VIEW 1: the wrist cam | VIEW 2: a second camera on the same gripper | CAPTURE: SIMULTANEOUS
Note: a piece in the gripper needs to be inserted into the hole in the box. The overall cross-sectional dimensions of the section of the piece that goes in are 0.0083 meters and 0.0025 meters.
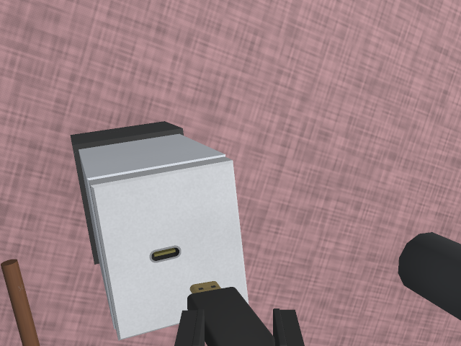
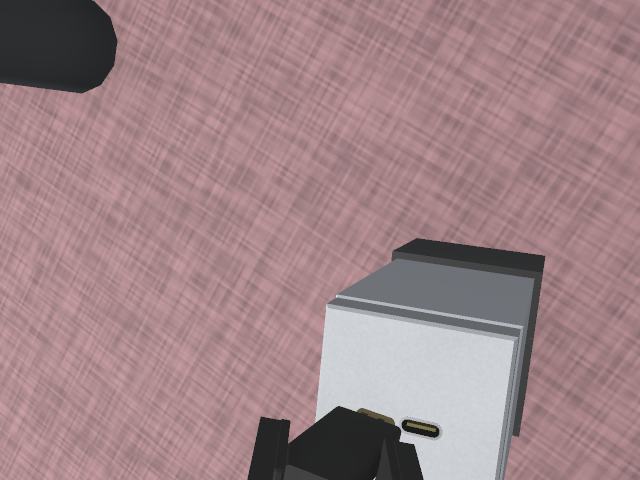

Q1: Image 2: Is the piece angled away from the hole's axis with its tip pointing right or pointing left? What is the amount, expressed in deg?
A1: 1 degree right
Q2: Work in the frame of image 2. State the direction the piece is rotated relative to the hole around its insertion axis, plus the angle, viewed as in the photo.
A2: clockwise, 6°
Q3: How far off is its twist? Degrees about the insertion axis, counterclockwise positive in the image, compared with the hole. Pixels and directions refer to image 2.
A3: -6
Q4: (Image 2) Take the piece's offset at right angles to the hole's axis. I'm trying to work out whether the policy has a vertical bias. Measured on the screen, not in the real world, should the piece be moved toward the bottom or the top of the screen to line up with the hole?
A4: Bottom
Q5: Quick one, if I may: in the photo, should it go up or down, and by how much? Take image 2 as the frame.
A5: Down, 7.0 mm
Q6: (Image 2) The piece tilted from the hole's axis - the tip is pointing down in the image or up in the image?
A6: down
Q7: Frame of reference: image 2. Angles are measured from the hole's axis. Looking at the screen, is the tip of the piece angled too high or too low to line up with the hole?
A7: Too low
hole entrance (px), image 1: (165, 254)
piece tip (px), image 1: (203, 286)
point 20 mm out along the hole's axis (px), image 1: (180, 278)
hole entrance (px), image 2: (420, 428)
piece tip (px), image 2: (376, 418)
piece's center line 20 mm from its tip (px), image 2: (345, 447)
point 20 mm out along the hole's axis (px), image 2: (400, 465)
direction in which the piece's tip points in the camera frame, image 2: [0.35, -0.02, 0.94]
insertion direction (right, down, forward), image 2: [0.33, -0.11, 0.94]
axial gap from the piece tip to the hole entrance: 14.8 mm
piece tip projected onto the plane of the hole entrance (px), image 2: (392, 395)
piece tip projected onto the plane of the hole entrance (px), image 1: (190, 267)
